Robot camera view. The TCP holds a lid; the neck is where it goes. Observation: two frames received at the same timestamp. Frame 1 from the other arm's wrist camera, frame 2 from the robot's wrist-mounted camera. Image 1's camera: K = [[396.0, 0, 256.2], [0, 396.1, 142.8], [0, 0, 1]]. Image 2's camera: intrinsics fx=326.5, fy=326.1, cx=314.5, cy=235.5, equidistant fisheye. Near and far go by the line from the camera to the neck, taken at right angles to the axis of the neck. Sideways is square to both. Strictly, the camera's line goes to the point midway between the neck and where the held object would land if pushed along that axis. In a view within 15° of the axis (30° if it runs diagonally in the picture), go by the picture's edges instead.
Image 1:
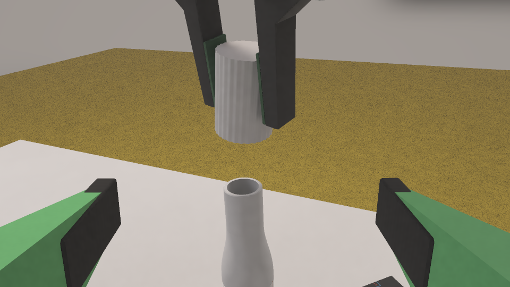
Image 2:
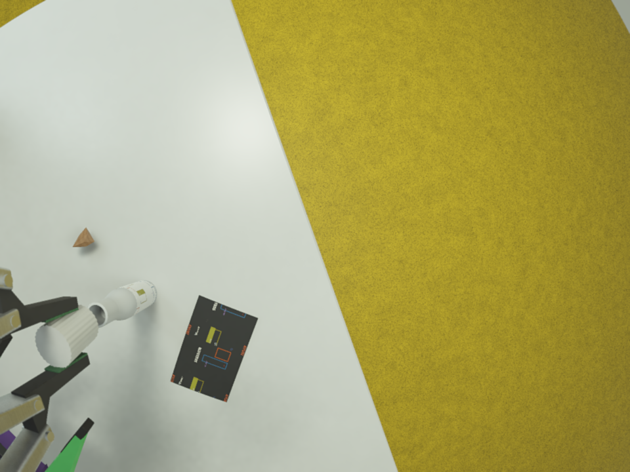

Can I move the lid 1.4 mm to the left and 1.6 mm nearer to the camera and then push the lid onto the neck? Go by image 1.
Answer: Not yet. Tilt the lid's back end 5° to the left and 8° further from the camera, pivoting on its leading end. Then make that move, and guide it straight on.
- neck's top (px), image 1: (242, 186)
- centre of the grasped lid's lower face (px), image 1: (243, 129)
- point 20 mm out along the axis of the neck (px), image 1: (240, 138)
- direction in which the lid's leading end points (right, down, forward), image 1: [-0.06, 0.85, 0.52]
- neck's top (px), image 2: (96, 315)
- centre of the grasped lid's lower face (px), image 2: (81, 323)
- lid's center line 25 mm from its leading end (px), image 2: (57, 343)
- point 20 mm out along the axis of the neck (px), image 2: (80, 322)
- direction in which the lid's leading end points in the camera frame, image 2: [-0.16, -0.13, 0.98]
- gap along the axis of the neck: 23.0 mm
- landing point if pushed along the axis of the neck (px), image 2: (99, 315)
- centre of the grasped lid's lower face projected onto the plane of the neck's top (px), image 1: (246, 184)
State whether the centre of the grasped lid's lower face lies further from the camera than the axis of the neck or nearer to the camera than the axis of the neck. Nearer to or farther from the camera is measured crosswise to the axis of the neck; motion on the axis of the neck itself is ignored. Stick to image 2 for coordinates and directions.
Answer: nearer
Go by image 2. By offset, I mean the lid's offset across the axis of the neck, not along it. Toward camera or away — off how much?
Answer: 2.1 mm toward the camera.
